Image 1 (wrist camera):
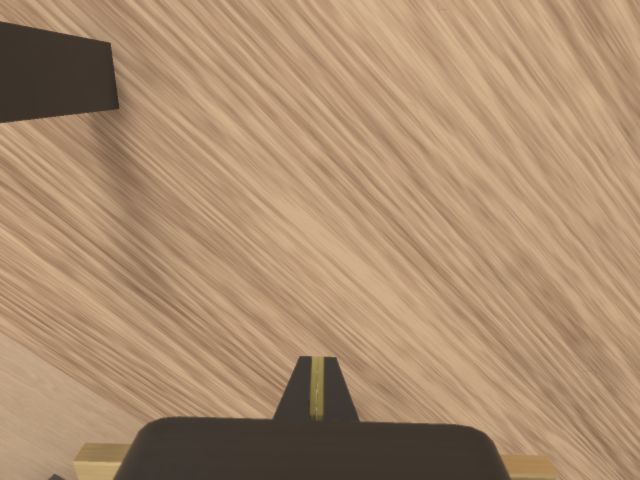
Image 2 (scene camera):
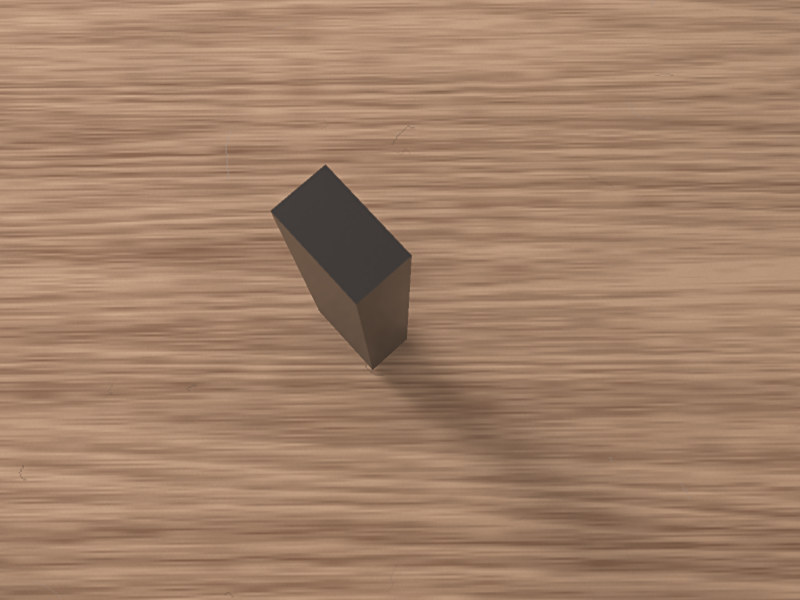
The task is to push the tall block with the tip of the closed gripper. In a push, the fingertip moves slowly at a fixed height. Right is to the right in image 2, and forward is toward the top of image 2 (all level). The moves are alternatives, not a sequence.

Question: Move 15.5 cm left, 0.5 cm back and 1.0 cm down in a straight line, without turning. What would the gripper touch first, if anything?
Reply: The tall block

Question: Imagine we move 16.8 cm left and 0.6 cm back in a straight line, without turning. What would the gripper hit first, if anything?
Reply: The tall block

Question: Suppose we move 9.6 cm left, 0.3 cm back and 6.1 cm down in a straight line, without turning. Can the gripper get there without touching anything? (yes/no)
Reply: no
